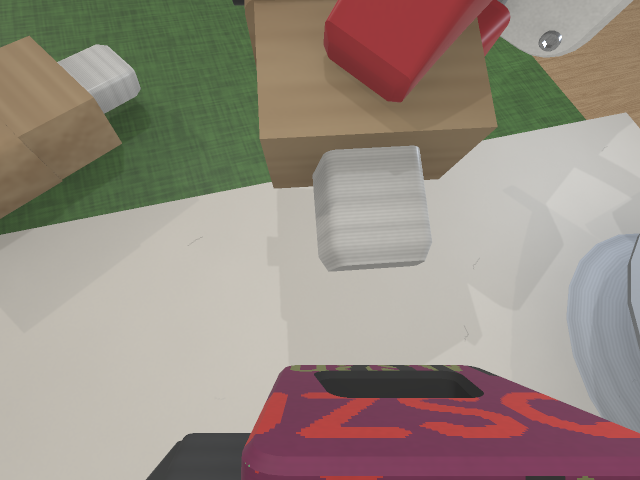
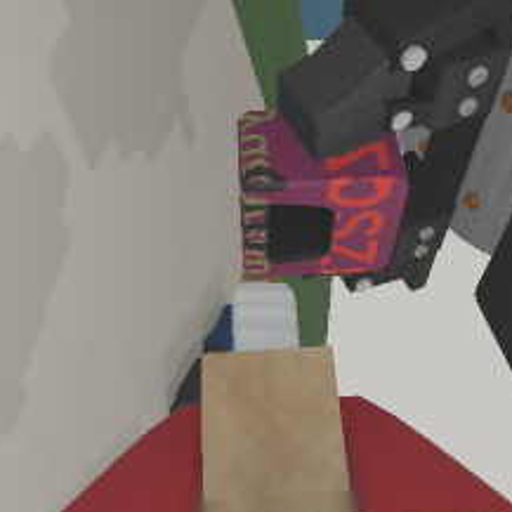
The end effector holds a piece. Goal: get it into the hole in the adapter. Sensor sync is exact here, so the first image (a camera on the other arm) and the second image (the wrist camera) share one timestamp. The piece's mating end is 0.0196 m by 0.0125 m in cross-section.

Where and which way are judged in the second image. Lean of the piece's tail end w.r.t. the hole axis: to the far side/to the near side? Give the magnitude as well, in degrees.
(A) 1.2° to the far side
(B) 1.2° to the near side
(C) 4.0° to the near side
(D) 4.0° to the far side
D
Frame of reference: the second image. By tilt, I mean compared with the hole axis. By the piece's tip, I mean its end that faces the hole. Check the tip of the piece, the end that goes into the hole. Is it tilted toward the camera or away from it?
Toward the camera
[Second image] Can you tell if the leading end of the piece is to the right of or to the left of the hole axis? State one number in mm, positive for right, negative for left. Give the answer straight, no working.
-8.8
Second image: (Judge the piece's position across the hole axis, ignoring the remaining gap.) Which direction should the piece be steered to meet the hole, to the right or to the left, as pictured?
It should be steered to the right.
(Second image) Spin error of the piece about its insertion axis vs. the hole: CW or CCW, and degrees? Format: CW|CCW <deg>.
CCW 1.5
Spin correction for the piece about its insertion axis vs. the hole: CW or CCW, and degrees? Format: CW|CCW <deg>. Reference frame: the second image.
CW 1.5
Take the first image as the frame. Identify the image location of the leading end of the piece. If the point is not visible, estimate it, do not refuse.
(377, 266)
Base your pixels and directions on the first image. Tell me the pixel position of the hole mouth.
(395, 382)
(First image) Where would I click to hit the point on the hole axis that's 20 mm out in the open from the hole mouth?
(388, 237)
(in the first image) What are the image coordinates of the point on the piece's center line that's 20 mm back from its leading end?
(366, 157)
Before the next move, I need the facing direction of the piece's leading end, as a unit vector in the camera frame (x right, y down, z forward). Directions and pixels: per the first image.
[0.07, 0.98, -0.18]
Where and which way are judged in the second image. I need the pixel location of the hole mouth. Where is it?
(299, 234)
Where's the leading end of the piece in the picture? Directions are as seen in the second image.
(263, 300)
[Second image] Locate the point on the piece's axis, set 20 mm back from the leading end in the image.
(269, 392)
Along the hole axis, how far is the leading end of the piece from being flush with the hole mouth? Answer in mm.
16.7 mm
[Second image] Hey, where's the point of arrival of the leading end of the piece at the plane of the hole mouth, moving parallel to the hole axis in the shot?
(260, 236)
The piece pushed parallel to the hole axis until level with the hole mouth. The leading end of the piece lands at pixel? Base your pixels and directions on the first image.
(381, 368)
